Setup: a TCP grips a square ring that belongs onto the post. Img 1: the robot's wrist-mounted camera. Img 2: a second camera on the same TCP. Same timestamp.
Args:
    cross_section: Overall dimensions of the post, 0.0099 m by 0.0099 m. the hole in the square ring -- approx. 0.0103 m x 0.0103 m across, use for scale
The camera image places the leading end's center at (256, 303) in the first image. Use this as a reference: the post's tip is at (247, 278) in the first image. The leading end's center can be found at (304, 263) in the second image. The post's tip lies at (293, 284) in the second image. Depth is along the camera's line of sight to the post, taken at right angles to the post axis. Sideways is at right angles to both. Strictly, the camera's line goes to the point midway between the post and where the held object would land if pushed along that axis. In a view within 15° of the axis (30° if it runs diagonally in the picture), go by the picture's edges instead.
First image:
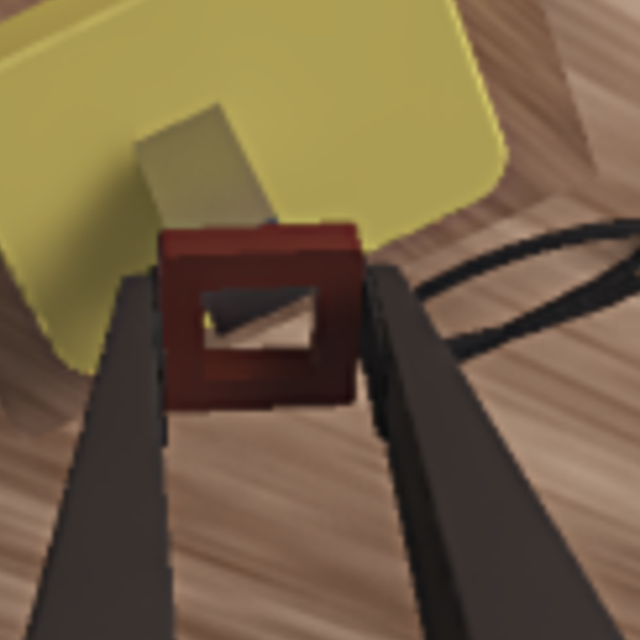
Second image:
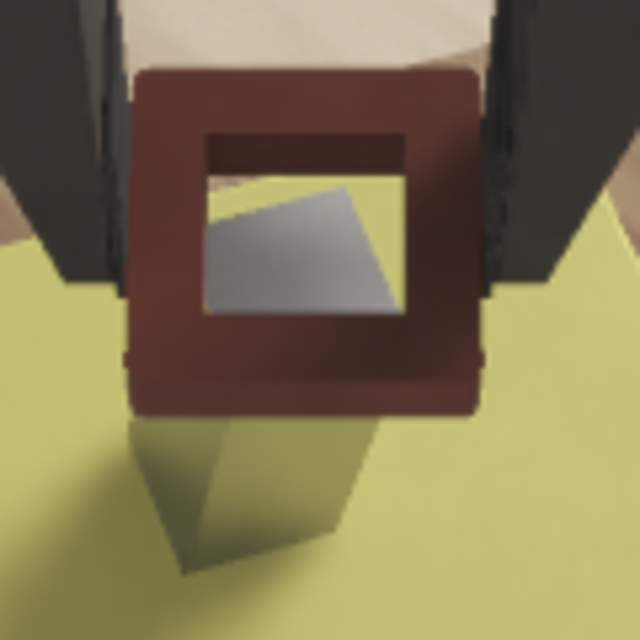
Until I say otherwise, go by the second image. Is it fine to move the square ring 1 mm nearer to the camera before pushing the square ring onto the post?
Not yet. That move goes the wrong way. Tilt the square ring's back end 7.9 degrees to the right and 5.5 degrees further from the camera, pivoting on its leading end. Roll it 21.5 degrees anticlockwise, as seen from its back end. Move the square ring 1 mm further from the camera. Then push it straight on.
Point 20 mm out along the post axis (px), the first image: (302, 398)
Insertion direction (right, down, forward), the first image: [-0.16, -0.56, 0.82]
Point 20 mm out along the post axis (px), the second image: (360, 76)
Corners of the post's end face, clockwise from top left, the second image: (175, 230), (345, 186), (412, 339), (240, 386)
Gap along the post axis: 3 mm
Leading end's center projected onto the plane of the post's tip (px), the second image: (293, 296)
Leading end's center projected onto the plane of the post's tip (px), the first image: (247, 284)
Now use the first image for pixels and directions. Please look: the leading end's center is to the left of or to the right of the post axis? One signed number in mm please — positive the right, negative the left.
0
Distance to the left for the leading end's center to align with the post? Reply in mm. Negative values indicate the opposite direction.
0
